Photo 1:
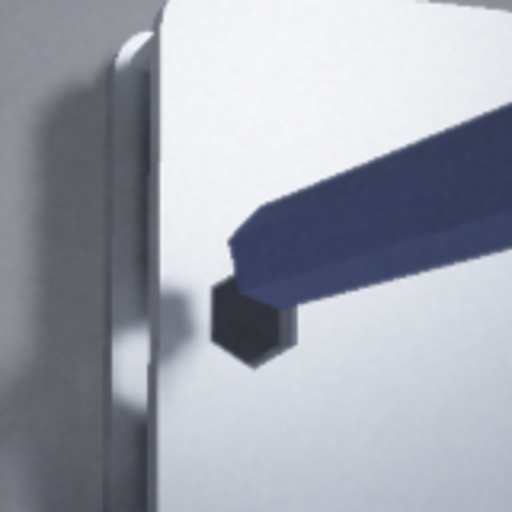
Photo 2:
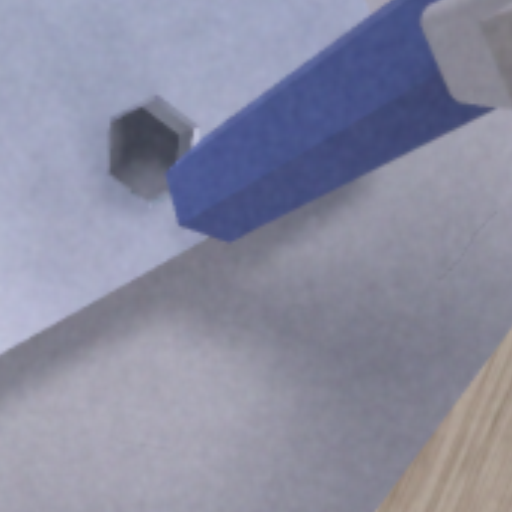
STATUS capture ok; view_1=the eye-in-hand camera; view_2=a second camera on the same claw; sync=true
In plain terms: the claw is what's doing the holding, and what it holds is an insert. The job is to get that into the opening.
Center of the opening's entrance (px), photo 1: (254, 315)
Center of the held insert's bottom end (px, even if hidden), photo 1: (267, 259)
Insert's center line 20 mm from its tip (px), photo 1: (361, 227)
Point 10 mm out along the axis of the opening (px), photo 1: (282, 308)
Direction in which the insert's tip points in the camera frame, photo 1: [-0.41, 0.03, 0.91]
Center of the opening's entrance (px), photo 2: (154, 150)
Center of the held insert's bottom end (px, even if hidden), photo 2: (213, 191)
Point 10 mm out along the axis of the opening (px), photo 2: (188, 139)
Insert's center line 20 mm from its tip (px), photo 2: (282, 148)
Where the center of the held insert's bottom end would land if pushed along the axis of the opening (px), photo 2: (144, 208)
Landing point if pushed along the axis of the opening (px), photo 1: (213, 278)
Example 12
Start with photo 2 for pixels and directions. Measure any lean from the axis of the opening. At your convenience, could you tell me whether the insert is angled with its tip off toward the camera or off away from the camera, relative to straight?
Away
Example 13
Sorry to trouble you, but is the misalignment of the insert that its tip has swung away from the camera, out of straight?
Yes
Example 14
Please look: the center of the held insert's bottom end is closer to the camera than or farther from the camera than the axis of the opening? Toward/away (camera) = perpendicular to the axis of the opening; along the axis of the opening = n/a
Closer
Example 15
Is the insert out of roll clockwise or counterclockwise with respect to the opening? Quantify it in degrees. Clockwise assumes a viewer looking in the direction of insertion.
14° counterclockwise
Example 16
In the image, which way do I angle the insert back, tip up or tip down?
Tip up
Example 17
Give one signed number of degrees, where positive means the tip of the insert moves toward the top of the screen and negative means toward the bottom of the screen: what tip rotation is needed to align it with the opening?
9
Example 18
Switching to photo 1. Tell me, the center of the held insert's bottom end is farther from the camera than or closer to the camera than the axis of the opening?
Closer
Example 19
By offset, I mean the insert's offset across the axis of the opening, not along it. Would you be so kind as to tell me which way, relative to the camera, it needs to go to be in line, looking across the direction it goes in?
Away from the camera
